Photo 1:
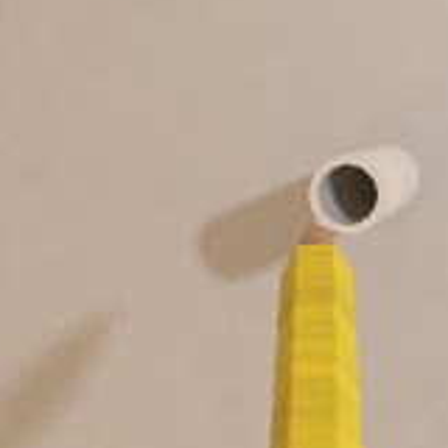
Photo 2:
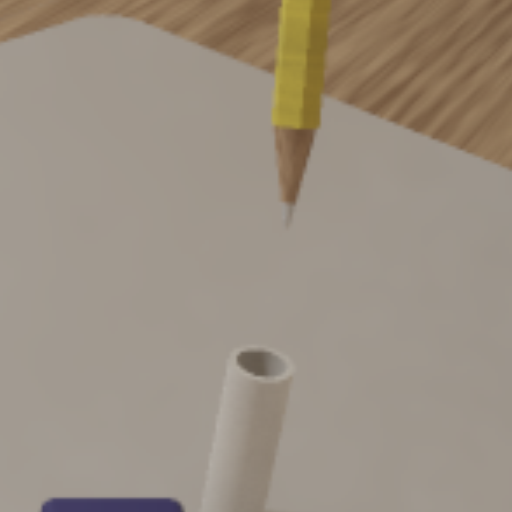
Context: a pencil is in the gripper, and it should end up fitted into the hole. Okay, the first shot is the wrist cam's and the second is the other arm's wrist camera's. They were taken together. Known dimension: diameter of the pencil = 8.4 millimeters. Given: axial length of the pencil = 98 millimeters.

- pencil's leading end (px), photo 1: (316, 220)
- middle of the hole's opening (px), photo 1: (347, 194)
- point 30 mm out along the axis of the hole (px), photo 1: (305, 213)
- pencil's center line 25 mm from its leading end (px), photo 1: (316, 299)
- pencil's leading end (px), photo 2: (286, 227)
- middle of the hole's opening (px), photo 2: (261, 363)
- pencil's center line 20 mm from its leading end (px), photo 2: (296, 109)
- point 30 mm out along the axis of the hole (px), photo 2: (291, 213)
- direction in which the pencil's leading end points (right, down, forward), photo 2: [-0.06, 0.98, 0.16]
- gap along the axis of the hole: 26 mm
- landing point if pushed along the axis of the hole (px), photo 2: (260, 358)
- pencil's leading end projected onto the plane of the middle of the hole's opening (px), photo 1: (353, 203)
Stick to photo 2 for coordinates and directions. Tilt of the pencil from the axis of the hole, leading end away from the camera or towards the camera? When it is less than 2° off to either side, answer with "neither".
towards
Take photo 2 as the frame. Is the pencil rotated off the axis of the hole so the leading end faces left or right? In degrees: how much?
6° right
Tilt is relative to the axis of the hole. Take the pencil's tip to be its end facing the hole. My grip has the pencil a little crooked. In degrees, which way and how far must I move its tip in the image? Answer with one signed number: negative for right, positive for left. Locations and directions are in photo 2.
6°
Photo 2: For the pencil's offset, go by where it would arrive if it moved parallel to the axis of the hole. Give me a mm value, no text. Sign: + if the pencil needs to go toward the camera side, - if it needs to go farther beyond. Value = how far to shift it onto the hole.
1
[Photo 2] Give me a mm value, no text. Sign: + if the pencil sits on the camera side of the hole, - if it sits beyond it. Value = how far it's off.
-1
